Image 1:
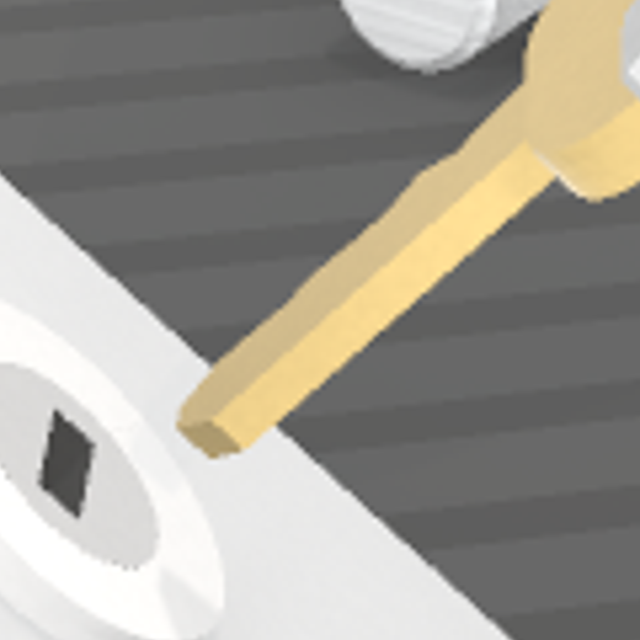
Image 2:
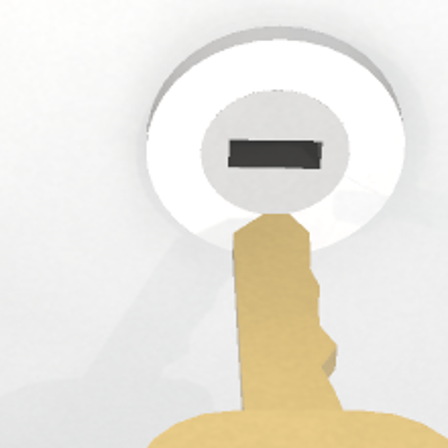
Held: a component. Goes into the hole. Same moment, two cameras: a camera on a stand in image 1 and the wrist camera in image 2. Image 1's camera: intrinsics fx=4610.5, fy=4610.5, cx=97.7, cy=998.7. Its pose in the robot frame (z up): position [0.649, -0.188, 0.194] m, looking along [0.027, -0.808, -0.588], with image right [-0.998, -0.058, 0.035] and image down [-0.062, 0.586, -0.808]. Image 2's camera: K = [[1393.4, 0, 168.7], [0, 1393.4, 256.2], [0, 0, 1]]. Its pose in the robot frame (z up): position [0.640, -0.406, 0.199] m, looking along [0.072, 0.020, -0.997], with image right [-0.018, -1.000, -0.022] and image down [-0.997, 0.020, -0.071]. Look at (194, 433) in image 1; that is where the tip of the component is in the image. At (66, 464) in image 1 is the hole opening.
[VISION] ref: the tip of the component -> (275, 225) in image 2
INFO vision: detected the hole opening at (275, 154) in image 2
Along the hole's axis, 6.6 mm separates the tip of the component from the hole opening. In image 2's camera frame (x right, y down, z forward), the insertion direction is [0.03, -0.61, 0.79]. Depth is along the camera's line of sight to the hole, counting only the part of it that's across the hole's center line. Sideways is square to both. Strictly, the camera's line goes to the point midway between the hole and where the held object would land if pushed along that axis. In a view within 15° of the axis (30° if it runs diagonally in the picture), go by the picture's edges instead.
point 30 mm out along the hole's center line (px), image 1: (453, 122)
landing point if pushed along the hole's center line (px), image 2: (273, 185)
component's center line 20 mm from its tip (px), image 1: (454, 202)
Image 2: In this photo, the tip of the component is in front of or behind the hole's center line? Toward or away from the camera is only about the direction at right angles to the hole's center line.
behind
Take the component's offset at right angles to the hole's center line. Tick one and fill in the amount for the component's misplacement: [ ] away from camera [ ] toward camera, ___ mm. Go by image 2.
Away from camera, 4 mm
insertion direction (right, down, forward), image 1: [-0.69, 0.55, 0.48]
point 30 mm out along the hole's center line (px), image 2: (286, 363)
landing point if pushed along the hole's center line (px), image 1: (112, 504)
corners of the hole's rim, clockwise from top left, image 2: (229, 139), (322, 140), (320, 168), (228, 167)
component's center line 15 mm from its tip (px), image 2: (286, 328)
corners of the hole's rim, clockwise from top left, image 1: (54, 407), (94, 443), (79, 522), (37, 485)
